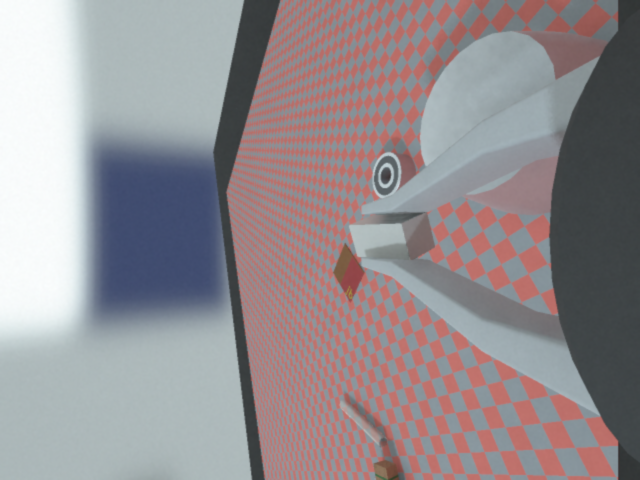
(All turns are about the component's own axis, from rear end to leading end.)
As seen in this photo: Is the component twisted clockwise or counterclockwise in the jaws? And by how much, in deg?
Counterclockwise, 20°
